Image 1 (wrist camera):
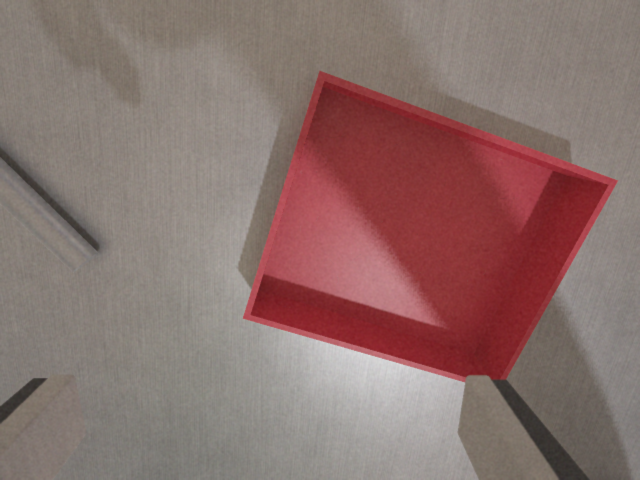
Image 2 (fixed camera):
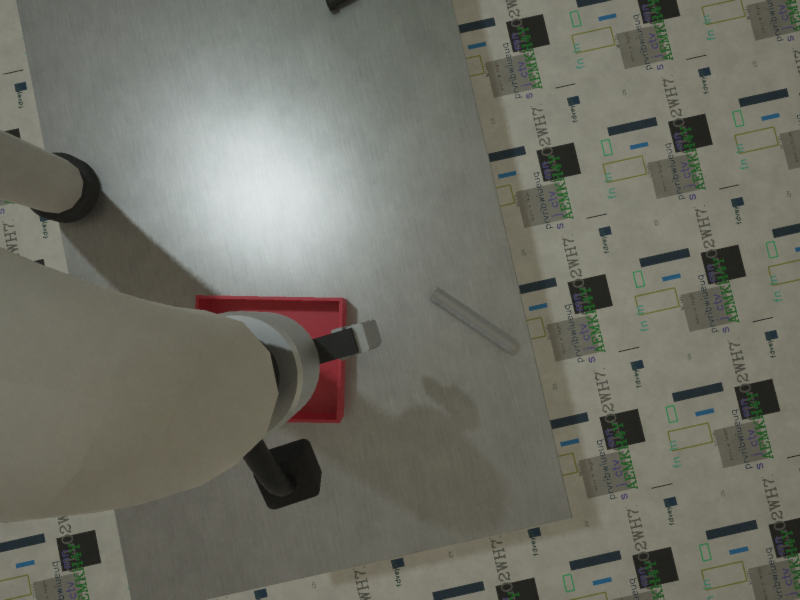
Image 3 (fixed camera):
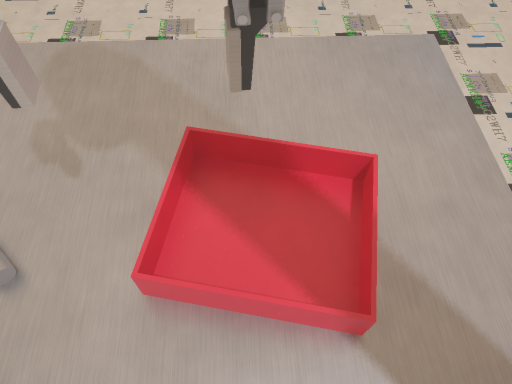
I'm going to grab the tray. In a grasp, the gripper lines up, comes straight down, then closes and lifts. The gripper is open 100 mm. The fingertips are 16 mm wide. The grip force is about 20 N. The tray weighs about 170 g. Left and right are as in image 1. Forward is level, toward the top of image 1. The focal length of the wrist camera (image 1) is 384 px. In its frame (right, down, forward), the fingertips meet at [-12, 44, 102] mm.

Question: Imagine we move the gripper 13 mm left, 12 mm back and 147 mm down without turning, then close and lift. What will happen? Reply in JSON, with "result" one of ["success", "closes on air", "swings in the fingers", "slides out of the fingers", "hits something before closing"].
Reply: {"result": "success"}

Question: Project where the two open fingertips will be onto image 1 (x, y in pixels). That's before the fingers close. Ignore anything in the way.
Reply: [197, 256] and [354, 258]

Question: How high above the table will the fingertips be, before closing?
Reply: 30 mm
